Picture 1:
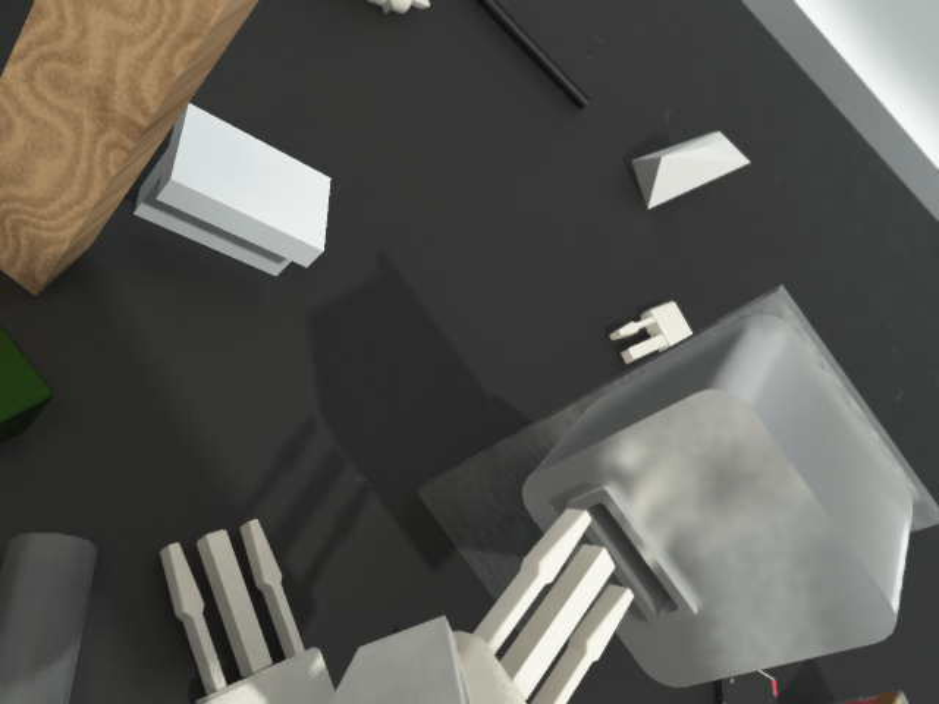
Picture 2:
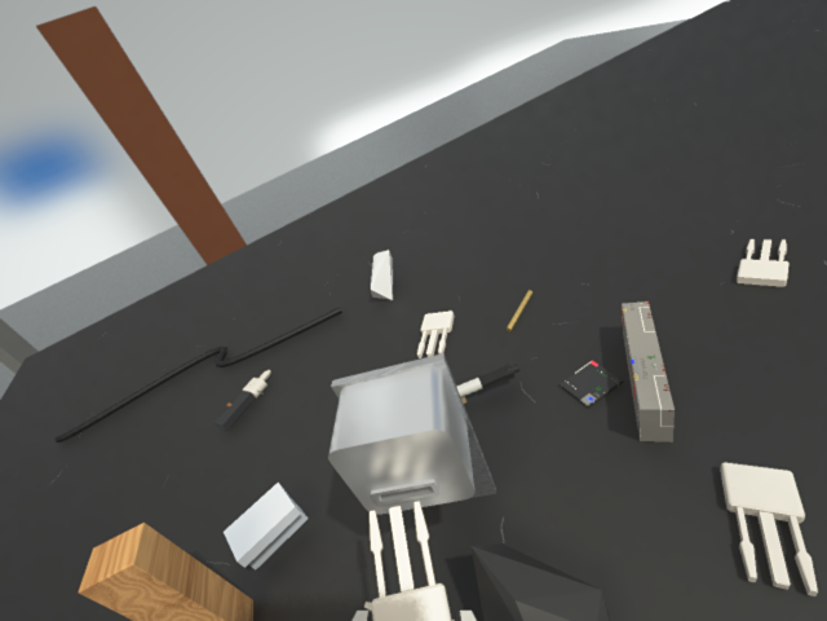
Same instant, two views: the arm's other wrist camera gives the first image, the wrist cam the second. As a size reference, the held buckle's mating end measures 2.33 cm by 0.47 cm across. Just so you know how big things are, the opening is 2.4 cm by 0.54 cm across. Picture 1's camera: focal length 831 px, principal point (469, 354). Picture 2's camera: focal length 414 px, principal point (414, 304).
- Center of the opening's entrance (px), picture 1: (629, 559)
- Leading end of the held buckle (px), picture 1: (600, 553)
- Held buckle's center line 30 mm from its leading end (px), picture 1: (505, 691)
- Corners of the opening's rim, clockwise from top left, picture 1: (580, 511), (602, 501), (680, 609), (656, 616)
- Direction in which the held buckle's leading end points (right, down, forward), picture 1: [0.59, -0.59, 0.56]
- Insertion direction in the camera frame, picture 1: [0.49, -0.39, 0.78]
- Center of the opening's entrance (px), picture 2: (405, 494)
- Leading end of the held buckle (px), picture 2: (394, 508)
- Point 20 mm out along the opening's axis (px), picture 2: (404, 544)
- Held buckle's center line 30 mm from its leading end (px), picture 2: (408, 593)
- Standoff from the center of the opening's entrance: 4.6 mm
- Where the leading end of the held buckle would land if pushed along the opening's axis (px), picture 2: (395, 497)
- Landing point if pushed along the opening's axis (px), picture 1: (610, 538)
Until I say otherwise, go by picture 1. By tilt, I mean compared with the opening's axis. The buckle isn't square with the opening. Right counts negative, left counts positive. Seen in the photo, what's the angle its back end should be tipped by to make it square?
-2°
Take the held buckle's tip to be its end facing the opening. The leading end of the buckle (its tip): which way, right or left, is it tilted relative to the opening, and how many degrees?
Right, 2°
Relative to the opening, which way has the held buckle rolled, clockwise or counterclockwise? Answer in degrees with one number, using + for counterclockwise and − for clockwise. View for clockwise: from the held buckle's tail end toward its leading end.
-18
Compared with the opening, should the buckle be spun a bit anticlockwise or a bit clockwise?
anticlockwise
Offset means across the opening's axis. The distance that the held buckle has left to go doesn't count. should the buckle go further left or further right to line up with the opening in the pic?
further right
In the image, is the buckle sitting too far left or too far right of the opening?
Left
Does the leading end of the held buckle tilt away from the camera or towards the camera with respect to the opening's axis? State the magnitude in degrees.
Towards, 17°
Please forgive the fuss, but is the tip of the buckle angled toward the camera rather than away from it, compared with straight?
Yes
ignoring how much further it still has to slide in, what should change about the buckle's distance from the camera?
make it farther
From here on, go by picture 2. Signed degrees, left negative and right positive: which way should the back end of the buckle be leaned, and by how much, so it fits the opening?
-12°
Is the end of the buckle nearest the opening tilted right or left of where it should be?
left
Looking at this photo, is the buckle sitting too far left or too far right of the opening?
It's sitting too far left.
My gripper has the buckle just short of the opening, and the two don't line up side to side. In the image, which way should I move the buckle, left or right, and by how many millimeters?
Right, 4.4 mm
